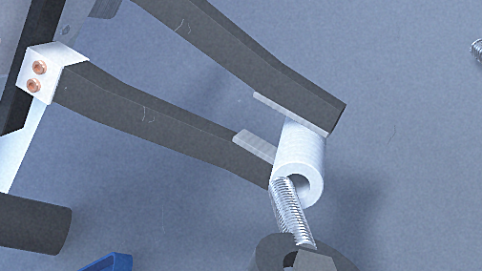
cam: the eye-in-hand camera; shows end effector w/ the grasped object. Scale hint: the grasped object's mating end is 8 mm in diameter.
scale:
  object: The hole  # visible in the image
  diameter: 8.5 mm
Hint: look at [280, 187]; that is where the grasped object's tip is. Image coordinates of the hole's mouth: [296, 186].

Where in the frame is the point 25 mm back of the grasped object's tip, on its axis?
[297, 239]
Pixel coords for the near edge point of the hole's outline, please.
[298, 173]
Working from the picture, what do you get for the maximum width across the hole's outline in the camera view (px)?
28 px
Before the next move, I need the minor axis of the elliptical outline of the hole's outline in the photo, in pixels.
25 px
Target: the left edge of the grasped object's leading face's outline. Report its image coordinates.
[268, 186]
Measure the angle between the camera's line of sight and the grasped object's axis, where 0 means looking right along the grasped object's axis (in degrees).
34 degrees
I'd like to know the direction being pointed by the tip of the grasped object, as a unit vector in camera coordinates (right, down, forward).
[-0.22, -0.33, 0.92]
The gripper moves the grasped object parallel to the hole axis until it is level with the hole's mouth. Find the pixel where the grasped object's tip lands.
[281, 185]
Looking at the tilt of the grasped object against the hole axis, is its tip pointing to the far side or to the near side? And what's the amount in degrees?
Near side, 1 degree
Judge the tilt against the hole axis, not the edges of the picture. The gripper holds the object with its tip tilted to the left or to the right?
The tip is tilted to the left.
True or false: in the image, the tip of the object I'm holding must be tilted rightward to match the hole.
True
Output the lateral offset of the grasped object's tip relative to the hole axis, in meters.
0.0046 m
